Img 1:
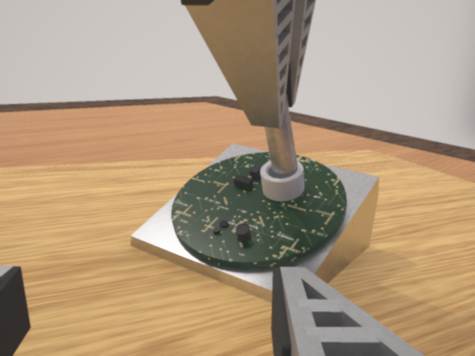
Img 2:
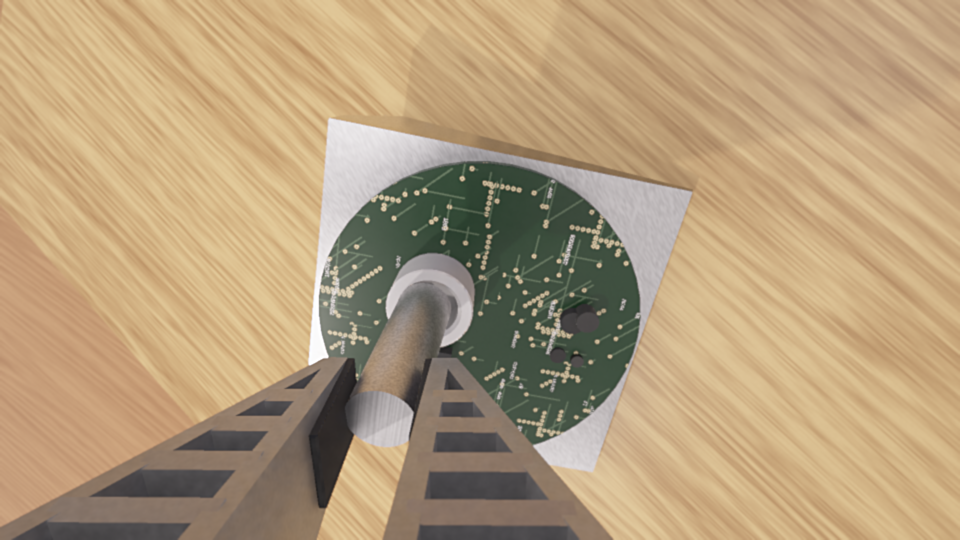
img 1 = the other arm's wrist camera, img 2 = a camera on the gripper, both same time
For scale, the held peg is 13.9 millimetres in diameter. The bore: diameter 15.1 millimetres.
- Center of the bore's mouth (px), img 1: (281, 169)
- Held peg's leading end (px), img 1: (284, 167)
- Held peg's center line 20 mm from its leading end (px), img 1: (279, 133)
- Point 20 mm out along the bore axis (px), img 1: (278, 137)
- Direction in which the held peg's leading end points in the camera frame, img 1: [0.20, 0.86, 0.47]
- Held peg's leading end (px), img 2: (424, 306)
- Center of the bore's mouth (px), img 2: (429, 310)
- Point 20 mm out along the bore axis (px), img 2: (418, 349)
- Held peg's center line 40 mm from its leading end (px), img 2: (381, 416)
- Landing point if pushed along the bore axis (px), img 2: (425, 304)
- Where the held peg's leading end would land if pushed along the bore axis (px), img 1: (285, 168)
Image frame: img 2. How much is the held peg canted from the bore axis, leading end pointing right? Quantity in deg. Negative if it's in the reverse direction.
3
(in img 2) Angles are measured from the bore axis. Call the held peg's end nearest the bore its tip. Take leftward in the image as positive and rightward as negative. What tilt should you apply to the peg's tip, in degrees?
3°
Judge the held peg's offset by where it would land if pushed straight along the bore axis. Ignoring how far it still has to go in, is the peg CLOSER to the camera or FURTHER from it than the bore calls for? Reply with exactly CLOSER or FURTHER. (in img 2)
CLOSER
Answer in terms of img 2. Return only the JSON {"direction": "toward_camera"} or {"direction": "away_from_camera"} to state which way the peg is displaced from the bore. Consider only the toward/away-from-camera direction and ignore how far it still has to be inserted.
{"direction": "toward_camera"}
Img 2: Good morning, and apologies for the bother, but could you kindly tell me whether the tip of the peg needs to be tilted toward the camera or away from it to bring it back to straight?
Away
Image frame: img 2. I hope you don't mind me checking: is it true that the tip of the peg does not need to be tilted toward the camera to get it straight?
Yes
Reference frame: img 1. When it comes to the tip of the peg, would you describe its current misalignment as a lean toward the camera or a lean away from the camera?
Toward
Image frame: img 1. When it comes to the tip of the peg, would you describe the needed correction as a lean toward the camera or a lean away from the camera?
Away
